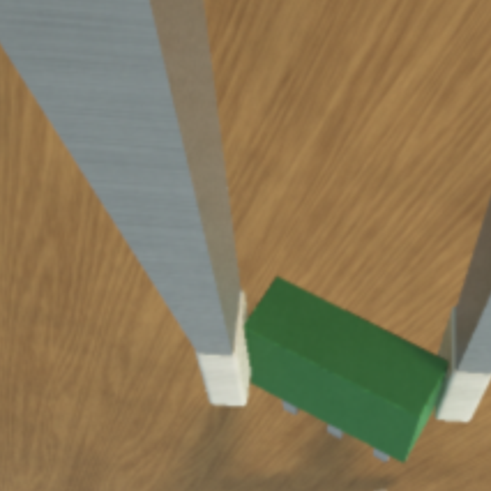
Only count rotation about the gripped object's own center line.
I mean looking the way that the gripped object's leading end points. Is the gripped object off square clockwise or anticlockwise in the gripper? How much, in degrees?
clockwise, 25 degrees
